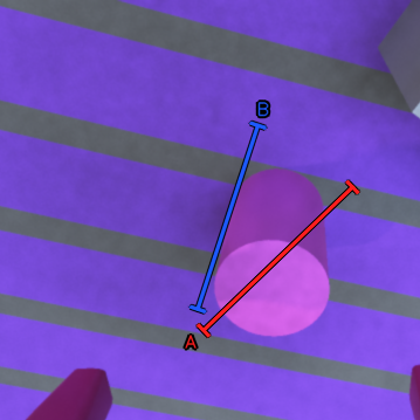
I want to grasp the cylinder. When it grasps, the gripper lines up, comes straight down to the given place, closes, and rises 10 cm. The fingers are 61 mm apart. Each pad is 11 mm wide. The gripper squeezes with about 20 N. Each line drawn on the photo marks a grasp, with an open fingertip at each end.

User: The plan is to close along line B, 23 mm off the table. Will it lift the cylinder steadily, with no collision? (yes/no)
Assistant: no
